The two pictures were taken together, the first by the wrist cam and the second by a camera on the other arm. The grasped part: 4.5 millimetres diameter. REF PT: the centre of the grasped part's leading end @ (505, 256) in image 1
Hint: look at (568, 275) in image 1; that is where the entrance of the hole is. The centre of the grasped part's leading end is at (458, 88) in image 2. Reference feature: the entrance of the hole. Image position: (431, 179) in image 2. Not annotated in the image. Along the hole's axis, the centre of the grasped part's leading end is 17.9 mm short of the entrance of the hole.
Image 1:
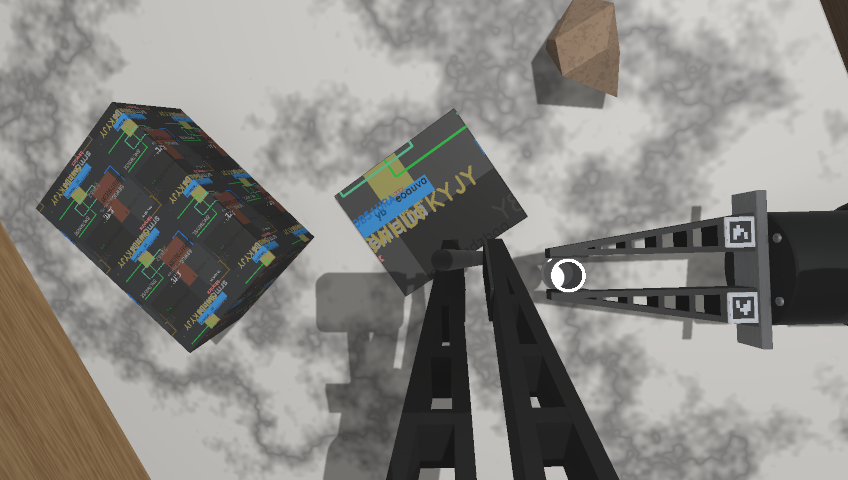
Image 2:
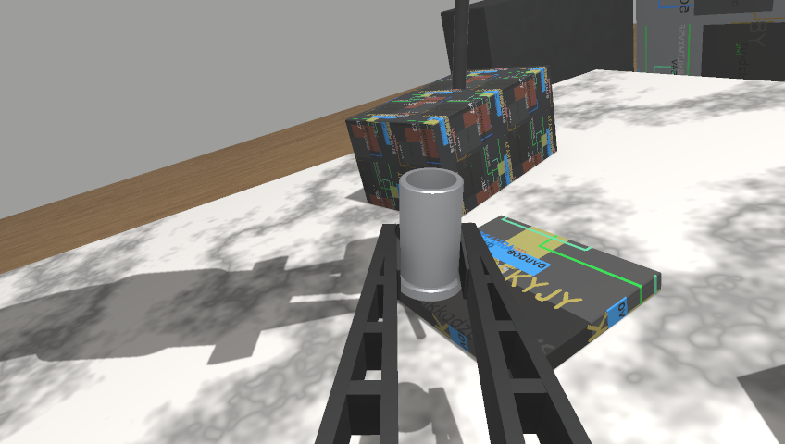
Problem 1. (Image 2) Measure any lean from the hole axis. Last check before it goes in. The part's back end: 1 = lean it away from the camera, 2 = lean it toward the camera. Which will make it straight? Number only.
2

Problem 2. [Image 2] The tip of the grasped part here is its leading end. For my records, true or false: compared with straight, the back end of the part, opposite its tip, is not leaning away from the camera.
False

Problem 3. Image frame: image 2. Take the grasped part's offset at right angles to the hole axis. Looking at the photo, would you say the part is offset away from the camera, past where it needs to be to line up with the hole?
Yes

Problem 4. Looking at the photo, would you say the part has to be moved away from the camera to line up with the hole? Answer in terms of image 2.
No

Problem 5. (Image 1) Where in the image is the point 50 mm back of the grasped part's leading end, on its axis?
(495, 257)

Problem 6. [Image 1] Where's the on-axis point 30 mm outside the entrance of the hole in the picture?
(578, 278)

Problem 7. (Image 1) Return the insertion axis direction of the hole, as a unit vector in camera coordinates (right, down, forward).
[0.12, 0.02, 0.99]

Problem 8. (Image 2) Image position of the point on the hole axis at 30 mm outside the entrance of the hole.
(433, 69)

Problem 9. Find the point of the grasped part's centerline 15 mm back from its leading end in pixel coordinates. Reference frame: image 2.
(460, 39)

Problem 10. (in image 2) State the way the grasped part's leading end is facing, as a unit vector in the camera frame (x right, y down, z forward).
[0.01, 0.93, 0.36]

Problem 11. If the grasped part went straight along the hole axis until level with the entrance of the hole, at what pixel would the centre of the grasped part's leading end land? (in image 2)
(456, 141)

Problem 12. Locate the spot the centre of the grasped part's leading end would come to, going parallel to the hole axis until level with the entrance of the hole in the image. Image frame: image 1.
(504, 256)

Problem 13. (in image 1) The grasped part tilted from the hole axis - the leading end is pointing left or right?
right
